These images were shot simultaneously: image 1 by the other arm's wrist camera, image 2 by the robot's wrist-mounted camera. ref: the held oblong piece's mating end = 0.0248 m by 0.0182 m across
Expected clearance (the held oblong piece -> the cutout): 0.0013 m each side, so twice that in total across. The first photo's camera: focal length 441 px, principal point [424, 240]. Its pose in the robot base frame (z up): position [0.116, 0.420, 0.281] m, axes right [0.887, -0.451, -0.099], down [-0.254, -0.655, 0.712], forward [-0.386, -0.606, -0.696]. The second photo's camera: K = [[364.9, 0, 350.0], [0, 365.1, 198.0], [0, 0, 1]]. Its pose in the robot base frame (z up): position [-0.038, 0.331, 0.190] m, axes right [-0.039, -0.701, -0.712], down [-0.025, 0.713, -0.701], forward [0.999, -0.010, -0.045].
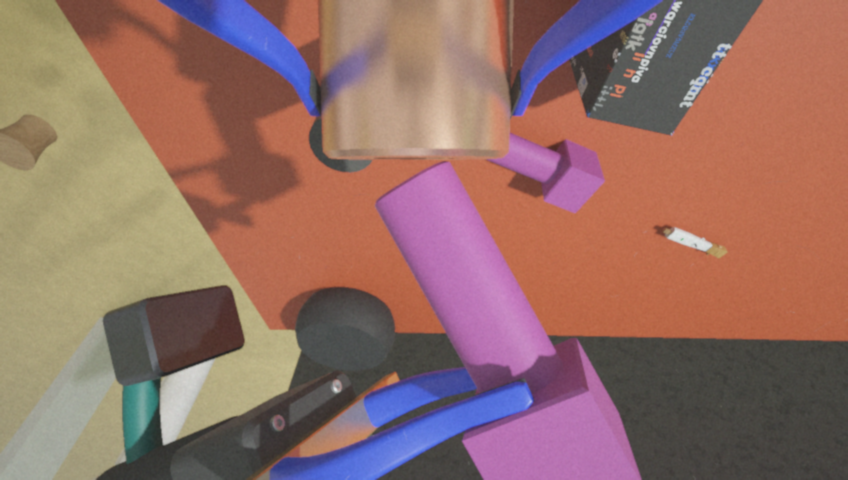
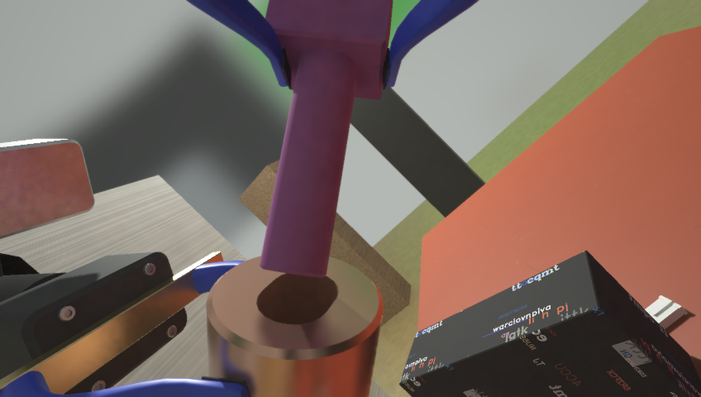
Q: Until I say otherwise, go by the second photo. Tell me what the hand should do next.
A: Swing the held oblong piece's tail end 6 degrees left and 30 degrees closer to the camera, pivoting on its tip. Roll it 14 degrees clockwise, as seen from its tail end. Shift the held oblong piece 2.0 mm right and 0.9 mm closer to the camera. Then guide it straight in.

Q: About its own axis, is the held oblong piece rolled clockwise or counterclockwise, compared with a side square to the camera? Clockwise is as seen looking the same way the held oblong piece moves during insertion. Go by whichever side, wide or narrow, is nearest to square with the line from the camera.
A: Clockwise

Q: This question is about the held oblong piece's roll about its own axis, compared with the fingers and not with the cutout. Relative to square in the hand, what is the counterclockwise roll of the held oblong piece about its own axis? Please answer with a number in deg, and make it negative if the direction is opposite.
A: -3
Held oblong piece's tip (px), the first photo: [410, 181]
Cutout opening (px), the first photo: [410, 158]
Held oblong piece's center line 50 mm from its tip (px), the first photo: [496, 335]
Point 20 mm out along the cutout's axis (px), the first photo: [411, 227]
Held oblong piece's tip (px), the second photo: [293, 273]
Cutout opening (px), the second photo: [299, 294]
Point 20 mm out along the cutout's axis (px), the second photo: [303, 233]
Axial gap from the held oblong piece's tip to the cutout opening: 6.6 mm
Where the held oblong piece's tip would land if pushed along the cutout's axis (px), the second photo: [292, 292]
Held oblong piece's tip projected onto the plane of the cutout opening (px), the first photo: [410, 158]

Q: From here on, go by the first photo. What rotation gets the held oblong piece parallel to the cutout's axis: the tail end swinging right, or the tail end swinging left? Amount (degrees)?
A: Left, 29 degrees

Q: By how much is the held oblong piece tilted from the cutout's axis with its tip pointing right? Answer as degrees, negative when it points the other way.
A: -29
